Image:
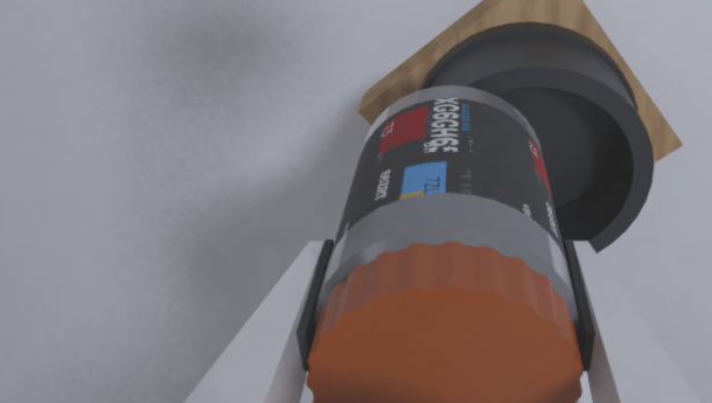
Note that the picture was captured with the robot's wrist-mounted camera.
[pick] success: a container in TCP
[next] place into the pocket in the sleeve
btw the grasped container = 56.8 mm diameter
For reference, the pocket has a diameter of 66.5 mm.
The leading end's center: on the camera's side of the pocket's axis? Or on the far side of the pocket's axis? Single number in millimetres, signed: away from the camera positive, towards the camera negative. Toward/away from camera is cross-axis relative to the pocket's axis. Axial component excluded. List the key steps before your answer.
Leading end at (452, 165), pocket at (530, 180)
Gap along the axis ≈ 3.2 mm
Pushed straight in, it lands at (452, 160)
Its miss has a component of 24.3 px towards the camera
Scale that way ≈ 2.61 px/mm
Offset = 24.3 / 2.61 = 9.3 mm
Answer: -9.3
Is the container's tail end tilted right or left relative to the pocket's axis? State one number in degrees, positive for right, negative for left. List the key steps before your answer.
Leading end at (452, 165)
50 mm back along its center line: (448, 273)
If it were straight, that would be at (446, 273)
The difference has a component of 2.3 px right
At about 4.1 px/mm, that's 2.3 / 4.1 = 0.6 mm
Its tail end leans asin(0.6 / 50) = 1° that way, so its leading end points left
Answer: 1
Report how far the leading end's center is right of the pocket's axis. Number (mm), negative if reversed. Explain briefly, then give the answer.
Leading end at (452, 165), pocket at (530, 180)
Gap along the axis ≈ 3.2 mm
Pushed straight in, it lands at (452, 160)
Its miss has a component of 77.2 px left
Scale that way ≈ 3.09 px/mm
Offset = 77.2 / 3.09 = 25.0 mm
Answer: -25.0
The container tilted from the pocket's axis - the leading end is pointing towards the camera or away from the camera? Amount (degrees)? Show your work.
If it were straight, the container would be seen about 32° from end-on
It's seen about 32° from end-on
Its tail end leans 32 - 32 = 0°
Answer: 0 degrees
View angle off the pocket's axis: 34 degrees
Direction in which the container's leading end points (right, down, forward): [0.00, -0.51, 0.86]
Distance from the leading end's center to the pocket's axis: 26.6 mm
